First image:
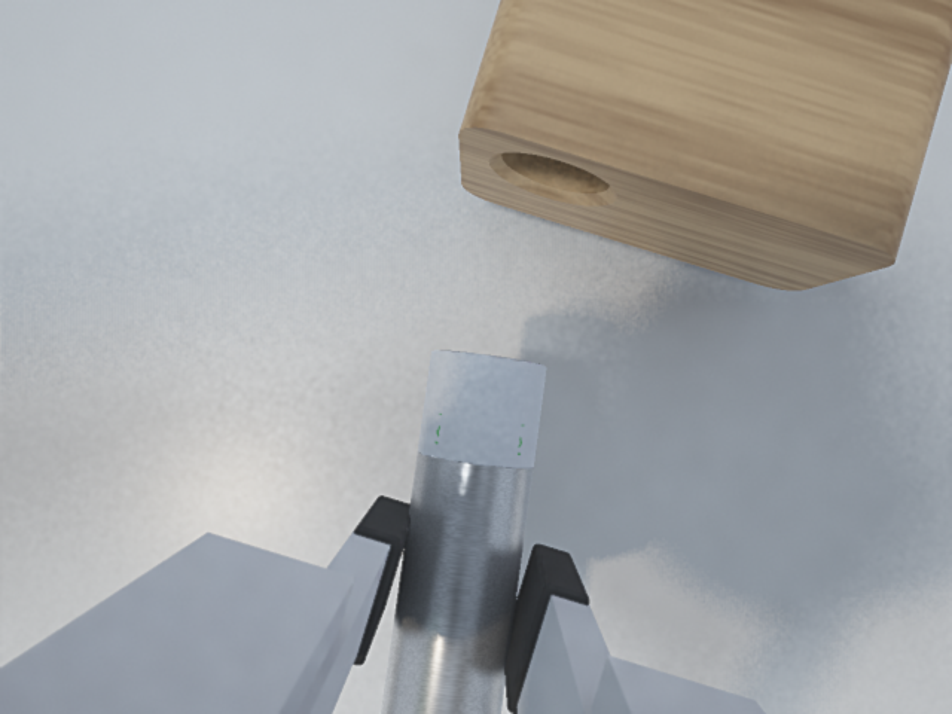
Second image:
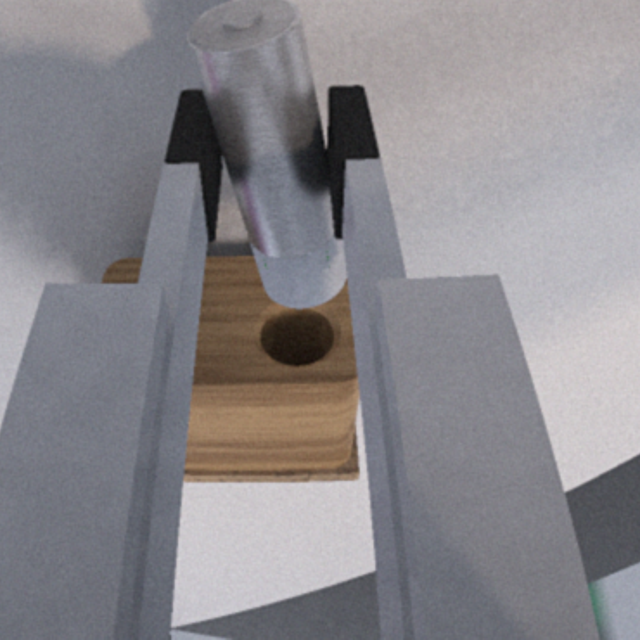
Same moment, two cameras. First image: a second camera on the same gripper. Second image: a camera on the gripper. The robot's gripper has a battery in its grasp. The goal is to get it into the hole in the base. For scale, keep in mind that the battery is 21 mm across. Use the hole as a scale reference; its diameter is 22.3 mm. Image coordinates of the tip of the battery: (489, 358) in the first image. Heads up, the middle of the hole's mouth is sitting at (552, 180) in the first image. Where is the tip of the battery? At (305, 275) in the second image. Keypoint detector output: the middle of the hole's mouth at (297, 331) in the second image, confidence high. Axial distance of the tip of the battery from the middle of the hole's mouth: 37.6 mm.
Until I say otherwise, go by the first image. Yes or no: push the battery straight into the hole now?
No. Swing the battery's back end 9° to the left, pivoting on its tip. Move the battery 1.6 mm to the right and 11.0 mm further from the camera. Then guide it straight in.

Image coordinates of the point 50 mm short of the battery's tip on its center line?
(451, 638)

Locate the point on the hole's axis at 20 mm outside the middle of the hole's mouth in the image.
(522, 276)

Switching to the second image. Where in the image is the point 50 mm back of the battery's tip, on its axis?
(264, 110)

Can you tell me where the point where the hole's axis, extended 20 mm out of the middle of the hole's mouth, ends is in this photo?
(297, 288)

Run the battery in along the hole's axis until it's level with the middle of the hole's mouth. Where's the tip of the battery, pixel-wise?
(304, 361)

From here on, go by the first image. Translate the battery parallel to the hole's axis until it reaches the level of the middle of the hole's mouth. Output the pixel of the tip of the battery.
(549, 161)

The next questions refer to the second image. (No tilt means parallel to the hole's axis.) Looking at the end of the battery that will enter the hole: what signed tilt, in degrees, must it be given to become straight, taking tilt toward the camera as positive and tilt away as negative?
2°

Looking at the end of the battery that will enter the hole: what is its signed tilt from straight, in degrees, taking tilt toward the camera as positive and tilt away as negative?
-2°

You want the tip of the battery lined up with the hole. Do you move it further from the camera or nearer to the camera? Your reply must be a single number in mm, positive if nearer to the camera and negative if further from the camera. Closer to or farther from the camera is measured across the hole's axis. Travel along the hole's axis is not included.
-11.0
